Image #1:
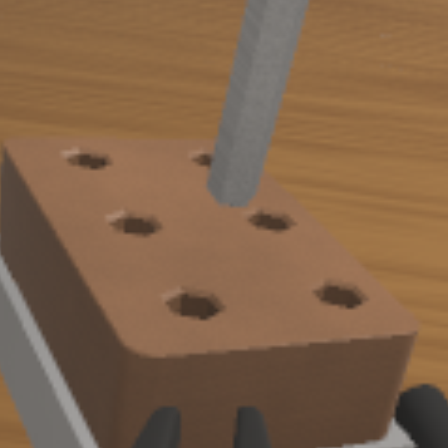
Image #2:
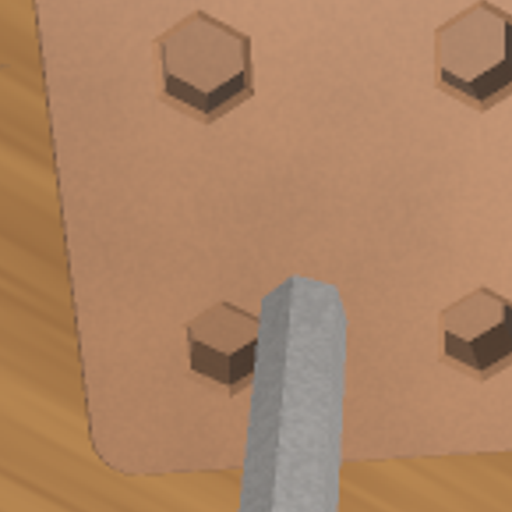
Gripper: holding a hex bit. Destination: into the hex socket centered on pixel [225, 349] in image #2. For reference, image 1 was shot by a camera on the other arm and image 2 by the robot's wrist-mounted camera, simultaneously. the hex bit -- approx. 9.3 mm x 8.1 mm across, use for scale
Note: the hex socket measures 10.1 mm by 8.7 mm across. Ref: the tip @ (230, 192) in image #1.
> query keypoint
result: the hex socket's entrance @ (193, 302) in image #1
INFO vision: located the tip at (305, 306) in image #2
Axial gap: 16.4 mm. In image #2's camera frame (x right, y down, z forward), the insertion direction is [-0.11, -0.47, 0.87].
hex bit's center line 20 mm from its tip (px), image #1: (251, 106)
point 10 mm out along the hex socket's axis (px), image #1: (201, 253)
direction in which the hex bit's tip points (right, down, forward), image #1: [-0.23, 0.60, 0.77]
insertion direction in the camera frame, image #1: [-0.20, 0.83, 0.52]
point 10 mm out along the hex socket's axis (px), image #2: (226, 381)
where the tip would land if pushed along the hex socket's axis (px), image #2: (298, 258)
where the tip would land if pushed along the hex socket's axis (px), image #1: (216, 271)

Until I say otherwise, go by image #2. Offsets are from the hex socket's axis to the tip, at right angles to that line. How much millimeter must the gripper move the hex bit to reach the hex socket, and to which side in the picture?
9.1 mm to the left

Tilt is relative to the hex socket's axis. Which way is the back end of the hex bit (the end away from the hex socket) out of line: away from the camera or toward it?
Away from the camera

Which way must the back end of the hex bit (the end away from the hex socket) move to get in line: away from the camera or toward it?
Toward it

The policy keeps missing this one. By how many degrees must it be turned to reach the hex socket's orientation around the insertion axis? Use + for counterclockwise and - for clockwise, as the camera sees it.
-12°

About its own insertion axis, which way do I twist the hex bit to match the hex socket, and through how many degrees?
Clockwise, through 12 degrees.

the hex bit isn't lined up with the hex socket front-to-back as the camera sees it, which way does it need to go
back, away from the camera
